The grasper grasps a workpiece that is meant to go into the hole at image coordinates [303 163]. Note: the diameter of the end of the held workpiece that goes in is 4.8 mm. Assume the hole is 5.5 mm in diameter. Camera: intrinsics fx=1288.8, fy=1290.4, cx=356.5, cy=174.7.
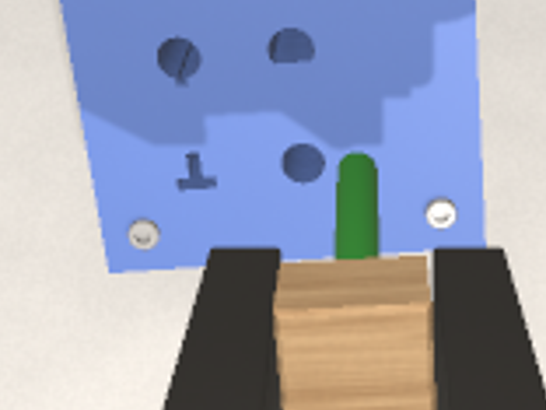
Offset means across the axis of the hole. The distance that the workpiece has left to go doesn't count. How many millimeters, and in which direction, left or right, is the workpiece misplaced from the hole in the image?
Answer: 7 mm, right

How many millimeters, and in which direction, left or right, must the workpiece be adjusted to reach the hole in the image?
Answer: 7 mm, left

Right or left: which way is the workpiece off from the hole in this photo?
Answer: It's off to the right.

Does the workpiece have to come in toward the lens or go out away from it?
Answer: out

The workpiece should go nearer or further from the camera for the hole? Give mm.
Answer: Further, 3 mm.
